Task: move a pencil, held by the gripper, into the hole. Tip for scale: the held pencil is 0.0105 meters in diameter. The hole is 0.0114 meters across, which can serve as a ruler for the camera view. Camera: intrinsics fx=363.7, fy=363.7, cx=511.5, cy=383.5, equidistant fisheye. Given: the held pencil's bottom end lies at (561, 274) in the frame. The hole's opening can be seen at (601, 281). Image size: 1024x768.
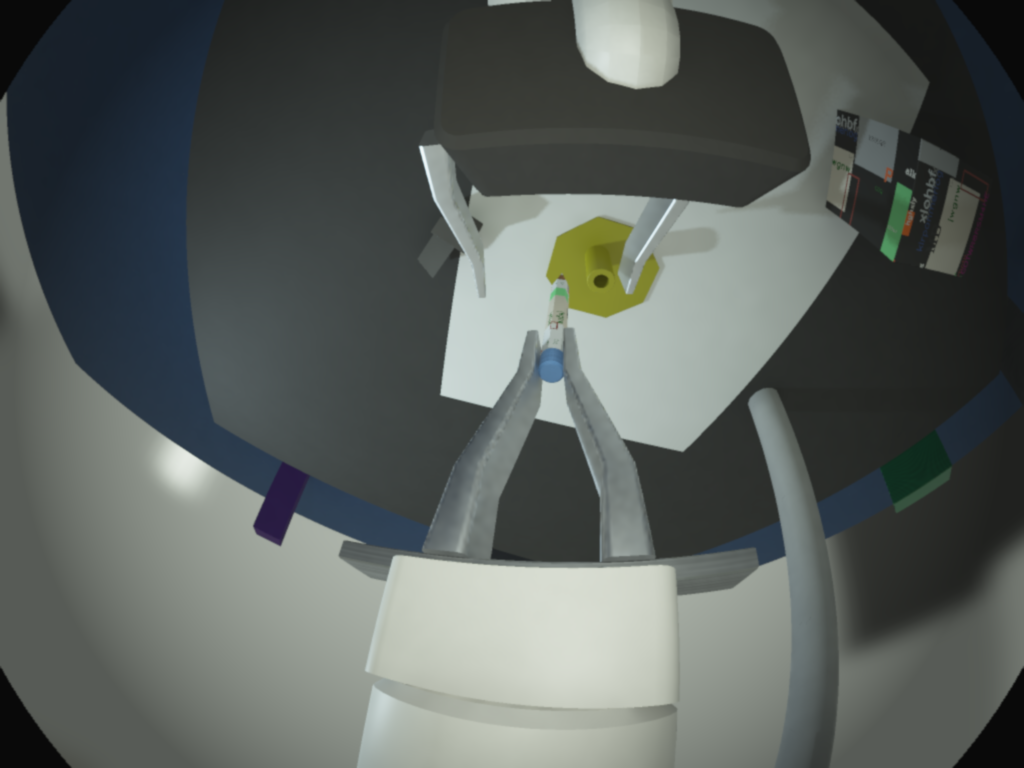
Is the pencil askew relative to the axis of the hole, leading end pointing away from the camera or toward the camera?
Away
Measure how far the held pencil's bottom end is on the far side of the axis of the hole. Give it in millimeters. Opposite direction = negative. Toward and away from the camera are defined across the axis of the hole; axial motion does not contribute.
-16.3
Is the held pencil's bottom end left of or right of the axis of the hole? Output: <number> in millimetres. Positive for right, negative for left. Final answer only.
-27.1
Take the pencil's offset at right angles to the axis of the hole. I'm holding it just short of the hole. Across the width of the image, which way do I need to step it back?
To the right.
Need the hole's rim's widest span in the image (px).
16
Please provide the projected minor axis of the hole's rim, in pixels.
13
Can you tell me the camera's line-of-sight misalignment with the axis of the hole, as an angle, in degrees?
30
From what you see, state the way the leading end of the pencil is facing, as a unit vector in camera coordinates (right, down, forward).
[0.15, -0.59, 0.79]
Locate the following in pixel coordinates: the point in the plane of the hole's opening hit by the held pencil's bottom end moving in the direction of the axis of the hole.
(562, 263)
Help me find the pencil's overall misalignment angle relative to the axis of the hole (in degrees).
10
